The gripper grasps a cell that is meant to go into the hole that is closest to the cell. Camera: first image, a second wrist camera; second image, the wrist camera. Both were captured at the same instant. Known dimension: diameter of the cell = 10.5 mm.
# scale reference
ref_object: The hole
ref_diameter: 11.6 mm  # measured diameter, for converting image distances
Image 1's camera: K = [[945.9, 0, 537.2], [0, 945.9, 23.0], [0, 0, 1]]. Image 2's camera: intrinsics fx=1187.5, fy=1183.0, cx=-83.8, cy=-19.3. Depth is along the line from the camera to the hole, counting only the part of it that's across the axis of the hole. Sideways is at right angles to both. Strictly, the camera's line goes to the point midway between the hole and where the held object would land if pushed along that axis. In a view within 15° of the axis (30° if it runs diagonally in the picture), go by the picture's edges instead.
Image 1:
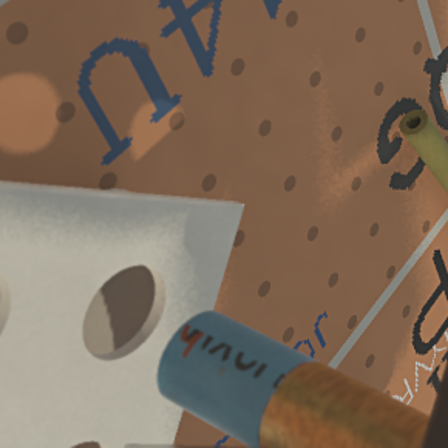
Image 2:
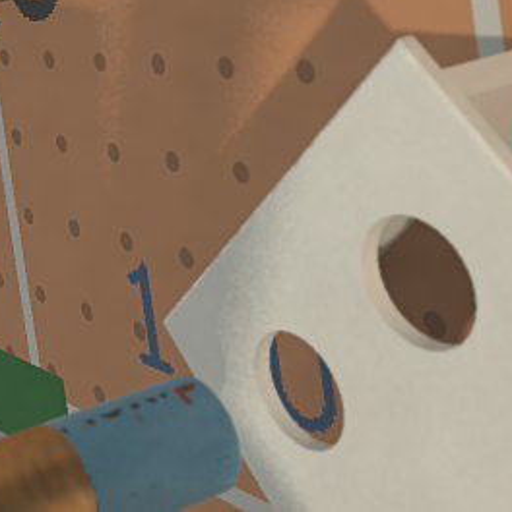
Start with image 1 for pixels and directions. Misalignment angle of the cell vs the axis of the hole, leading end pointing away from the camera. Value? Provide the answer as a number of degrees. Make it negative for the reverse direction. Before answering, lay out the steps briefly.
If it were straight, the cell would be seen about 49° from end-on
It's seen about 51° from end-on
Its tail end leans 51 - 49 = 2° away from the camera, so its leading end points towards the camera
So: -2

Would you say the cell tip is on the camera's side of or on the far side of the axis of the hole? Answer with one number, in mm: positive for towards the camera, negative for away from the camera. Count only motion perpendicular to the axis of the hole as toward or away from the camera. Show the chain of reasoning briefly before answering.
Image 1: leading end at (192, 354), hole at (126, 312)
Image 2: leading end at (203, 432), hole at (297, 390)
Let g be the gap along the axis, d the offset away from image 1's camera, and s the offset downward in image 1
s ≈ 0.9 mm
In image 1 it looks 8.8 mm out along the axis: 0.71 g + 0.7 d = 8.8
In image 2 it looks 0.2 mm across the axis (down is positive): -0.99 d + 0.17 s = 0.2
Solving: g = 12.4 mm, d = 0.0 mm
So: 0.0

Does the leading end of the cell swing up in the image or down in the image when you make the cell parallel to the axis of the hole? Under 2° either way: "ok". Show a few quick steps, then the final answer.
Leading end at (192, 354)
20 mm back along its center line: (325, 425)
If it were straight, that would be at (325, 419)
The difference has a component of 5.0 px down in the image
At about 10.6 px/mm, that's 5.0 / 10.6 = 0.5 mm
Its tail end leans asin(0.5 / 20) = 1° that way, so its leading end points up in the image
So: ok
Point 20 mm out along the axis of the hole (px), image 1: (244, 369)
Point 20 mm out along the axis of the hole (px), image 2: (131, 459)
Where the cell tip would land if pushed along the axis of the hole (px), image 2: (303, 390)
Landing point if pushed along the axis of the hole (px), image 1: (121, 319)

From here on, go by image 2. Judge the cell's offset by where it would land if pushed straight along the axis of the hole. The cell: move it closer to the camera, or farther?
Farther
